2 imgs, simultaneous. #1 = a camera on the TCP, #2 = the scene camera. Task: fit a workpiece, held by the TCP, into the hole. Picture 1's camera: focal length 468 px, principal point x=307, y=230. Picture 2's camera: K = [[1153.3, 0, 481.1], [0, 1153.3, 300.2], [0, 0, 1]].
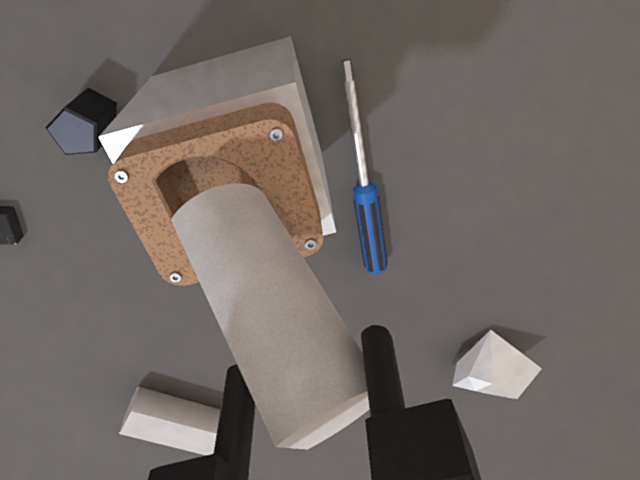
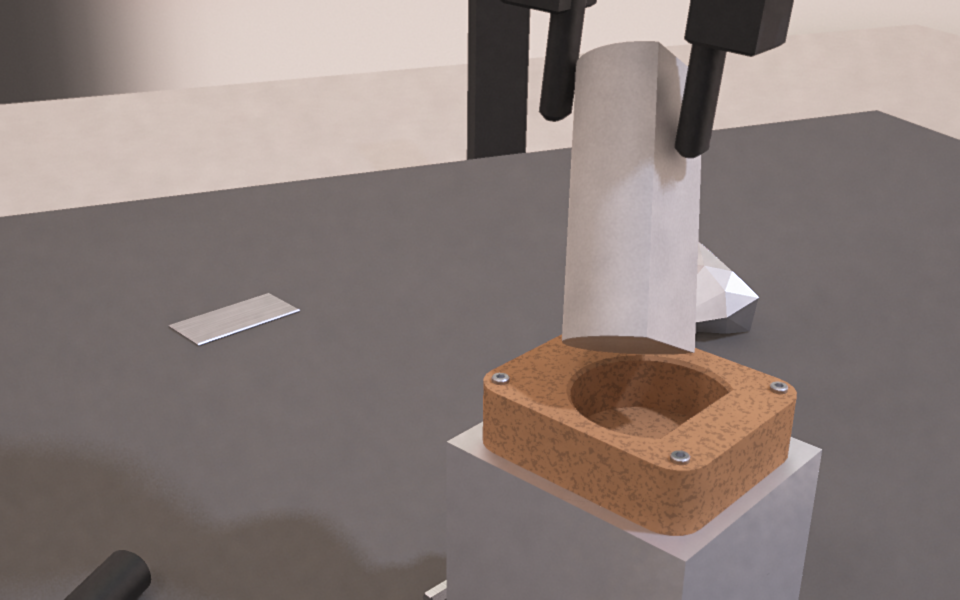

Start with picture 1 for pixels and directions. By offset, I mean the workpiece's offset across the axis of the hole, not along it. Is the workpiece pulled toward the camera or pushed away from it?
pulled
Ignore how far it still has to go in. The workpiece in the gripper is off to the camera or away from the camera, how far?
To the camera, 3.7 mm.
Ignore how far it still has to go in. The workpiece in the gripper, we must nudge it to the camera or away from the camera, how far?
Away from the camera, 3.7 mm.
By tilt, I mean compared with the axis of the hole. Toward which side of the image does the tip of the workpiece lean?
Left
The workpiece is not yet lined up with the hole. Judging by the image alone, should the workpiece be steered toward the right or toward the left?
Toward the left
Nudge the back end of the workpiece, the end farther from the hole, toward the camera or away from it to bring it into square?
Toward the camera
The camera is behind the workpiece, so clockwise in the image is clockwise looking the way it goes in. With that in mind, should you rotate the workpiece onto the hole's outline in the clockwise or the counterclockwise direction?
Rotate it in the clockwise direction.
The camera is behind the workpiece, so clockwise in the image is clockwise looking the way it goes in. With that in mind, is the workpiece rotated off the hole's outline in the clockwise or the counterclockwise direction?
It's rotated off in the counterclockwise direction.
